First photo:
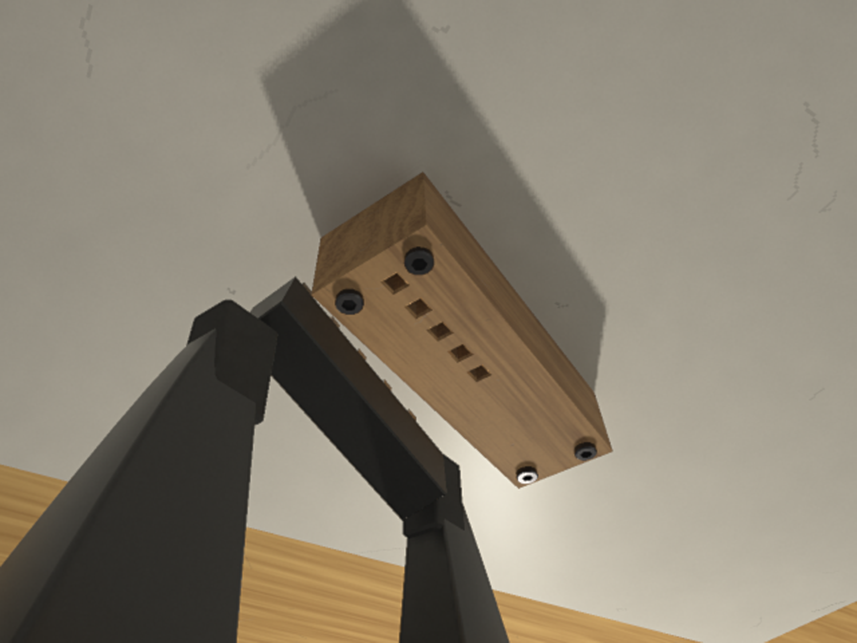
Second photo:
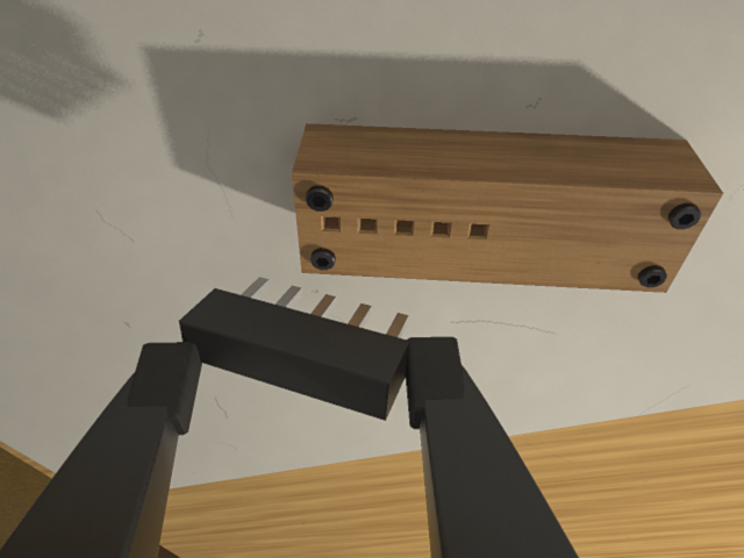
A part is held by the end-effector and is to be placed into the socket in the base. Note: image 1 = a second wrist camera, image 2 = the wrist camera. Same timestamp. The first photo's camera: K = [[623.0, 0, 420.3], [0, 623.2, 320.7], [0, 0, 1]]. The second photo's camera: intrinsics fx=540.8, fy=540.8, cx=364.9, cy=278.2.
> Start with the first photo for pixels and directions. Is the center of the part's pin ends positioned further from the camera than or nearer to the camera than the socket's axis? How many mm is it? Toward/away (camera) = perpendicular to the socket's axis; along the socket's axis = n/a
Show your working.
The first photo: leading end at (357,356), socket at (440,331)
The second photo: leading end at (330,299), socket at (404,227)
Let g be the gap along the axis, d the offset away from the first photo's camera, and s the offset to the right in the first photo
s ≈ -16.5 mm
In the first photo it looks 3.5 mm out along the axis: 0.68 g + 0.73 d + 0.07 s = 3.5
In the second photo it looks -15.2 mm across the axis (right is positive): 0.78 d + 0.62 s = -15.2
Solving: g = 13.7 mm, d = -6.4 mm
So: nearer, 6.4 mm
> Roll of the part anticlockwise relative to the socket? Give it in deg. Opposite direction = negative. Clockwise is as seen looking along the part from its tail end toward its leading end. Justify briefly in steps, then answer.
Across its leading end, its midline runs from (298,285) to (411,420)
Matched to the socket, that would run from (299,285) to (411,420)
So it's rolled about 0°
So: 0
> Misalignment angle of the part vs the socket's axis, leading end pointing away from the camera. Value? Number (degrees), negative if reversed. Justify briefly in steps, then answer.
If it were straight, the part would be seen about 45° from end-on
It's seen about 25° from end-on
Its tail end leans 45 - 25 = 20° nearer to the camera, so its leading end points further from the camera
So: 20
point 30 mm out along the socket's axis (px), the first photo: (448,446)
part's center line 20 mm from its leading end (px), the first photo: (348,408)
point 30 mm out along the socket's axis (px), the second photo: (401,334)
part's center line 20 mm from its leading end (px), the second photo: (287,357)
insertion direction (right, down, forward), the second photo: [0.07, -0.70, 0.71]
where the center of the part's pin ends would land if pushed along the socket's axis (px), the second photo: (337,257)
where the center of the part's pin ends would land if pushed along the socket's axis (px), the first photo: (360,309)
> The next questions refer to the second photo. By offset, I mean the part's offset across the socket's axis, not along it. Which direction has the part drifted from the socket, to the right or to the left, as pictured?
It has drifted to the left.
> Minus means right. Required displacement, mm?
-14.2 mm
